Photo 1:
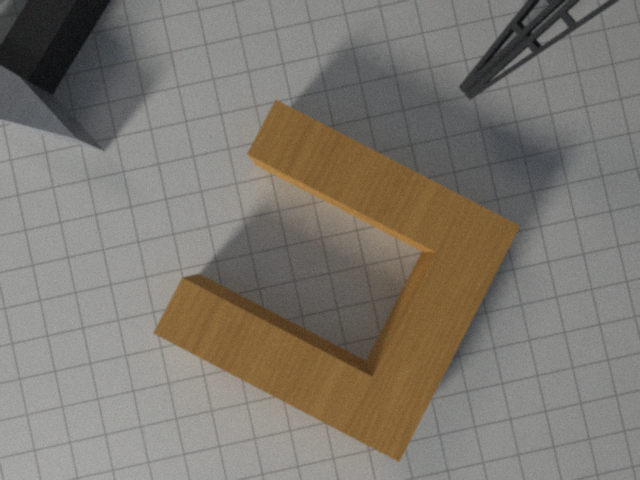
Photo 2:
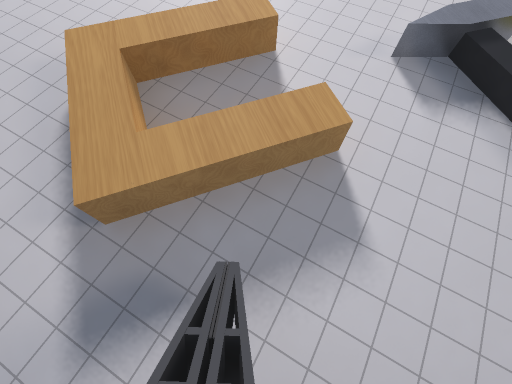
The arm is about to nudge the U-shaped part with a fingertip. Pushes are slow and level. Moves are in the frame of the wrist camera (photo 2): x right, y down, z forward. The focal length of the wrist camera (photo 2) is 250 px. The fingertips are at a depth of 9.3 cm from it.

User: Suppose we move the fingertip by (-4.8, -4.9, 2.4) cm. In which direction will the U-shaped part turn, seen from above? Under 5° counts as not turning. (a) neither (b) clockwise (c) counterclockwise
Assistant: b
